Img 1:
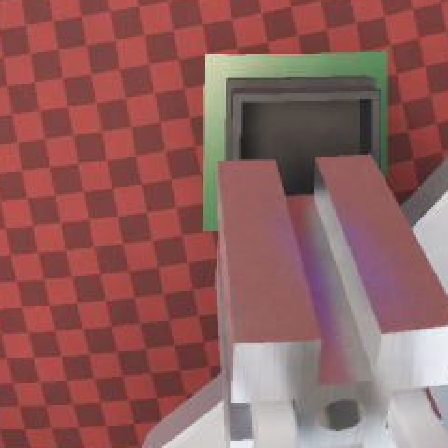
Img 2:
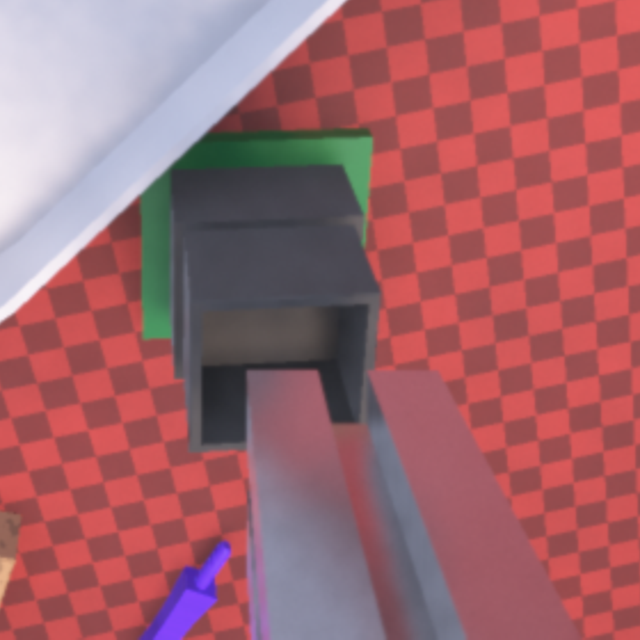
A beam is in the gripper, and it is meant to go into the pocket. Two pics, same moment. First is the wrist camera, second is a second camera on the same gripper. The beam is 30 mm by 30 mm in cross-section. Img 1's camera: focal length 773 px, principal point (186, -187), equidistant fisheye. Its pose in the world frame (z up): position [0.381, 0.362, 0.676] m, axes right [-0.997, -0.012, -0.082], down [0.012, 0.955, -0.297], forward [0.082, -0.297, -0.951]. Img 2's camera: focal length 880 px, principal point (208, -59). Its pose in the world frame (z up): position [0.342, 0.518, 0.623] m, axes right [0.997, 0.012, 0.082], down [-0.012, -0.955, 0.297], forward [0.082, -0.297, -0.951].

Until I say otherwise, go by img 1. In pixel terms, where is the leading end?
(292, 223)
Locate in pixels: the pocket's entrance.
(306, 165)
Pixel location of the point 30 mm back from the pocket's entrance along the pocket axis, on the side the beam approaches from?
(316, 187)
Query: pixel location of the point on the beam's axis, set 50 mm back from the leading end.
(333, 385)
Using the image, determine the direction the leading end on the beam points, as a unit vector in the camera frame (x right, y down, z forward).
[0.00, 0.00, 1.00]
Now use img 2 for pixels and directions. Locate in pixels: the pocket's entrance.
(283, 375)
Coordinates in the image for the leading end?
(342, 465)
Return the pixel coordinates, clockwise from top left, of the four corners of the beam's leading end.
(246, 370), (437, 370), (437, 561), (246, 561)
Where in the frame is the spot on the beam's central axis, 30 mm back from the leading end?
(379, 611)
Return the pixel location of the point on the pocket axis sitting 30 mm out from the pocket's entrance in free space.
(314, 523)
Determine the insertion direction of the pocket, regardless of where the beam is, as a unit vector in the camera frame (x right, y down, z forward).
[-0.08, -0.30, 0.95]
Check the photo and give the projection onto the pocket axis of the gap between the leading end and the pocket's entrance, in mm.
27.1 mm
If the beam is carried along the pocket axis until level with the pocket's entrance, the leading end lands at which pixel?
(309, 339)
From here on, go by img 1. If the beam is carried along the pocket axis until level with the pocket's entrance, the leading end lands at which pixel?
(286, 198)
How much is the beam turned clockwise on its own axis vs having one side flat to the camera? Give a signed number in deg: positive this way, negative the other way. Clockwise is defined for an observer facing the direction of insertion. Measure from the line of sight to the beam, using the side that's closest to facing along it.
14.4
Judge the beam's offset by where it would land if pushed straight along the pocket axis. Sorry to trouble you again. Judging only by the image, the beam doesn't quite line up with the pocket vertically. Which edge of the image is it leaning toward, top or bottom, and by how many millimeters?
Bottom, 8.0 mm
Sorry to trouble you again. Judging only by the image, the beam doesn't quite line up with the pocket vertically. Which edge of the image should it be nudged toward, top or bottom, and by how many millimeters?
Top, 8.0 mm
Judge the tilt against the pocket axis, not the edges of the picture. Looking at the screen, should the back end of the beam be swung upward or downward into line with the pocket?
upward
